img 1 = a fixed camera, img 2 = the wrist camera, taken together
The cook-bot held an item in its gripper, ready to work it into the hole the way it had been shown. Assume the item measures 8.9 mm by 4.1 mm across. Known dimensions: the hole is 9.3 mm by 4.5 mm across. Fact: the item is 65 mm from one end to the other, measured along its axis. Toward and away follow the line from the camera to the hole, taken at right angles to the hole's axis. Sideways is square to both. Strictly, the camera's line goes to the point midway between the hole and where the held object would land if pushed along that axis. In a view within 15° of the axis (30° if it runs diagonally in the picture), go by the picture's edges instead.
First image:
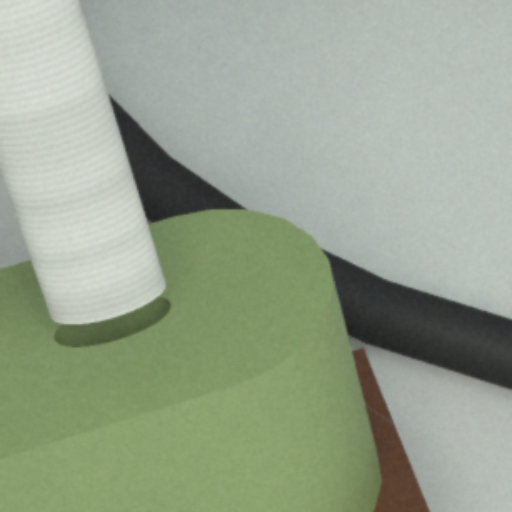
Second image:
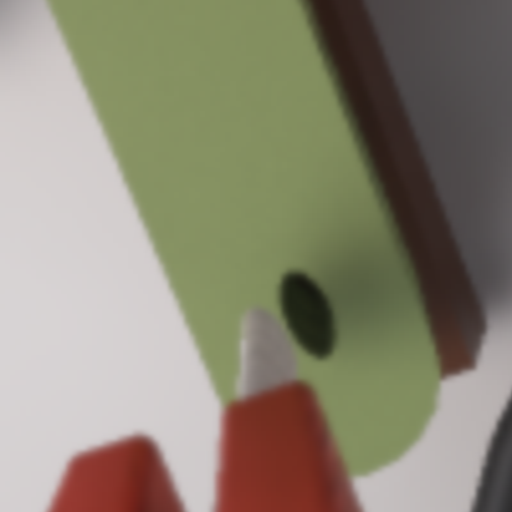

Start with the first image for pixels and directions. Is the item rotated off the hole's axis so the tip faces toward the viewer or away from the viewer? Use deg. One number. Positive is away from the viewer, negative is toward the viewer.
0
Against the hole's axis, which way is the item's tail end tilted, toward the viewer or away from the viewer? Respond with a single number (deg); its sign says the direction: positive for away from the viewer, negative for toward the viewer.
0
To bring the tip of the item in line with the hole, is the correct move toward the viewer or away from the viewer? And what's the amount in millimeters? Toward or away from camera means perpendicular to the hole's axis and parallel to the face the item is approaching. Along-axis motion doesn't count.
away, 3.8 mm
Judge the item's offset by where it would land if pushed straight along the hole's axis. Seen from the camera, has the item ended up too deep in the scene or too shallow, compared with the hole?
Too shallow
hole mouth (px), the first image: (112, 321)
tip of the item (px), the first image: (109, 302)
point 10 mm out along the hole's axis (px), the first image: (82, 227)
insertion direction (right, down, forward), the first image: [0.07, 0.69, 0.72]
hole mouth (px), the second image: (308, 314)
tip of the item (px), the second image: (270, 350)
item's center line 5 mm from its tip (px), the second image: (269, 370)
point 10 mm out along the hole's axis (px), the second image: (310, 352)
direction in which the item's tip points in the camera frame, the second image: [0.09, -0.29, 0.95]
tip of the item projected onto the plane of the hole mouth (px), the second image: (270, 330)
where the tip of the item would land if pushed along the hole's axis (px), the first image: (125, 352)
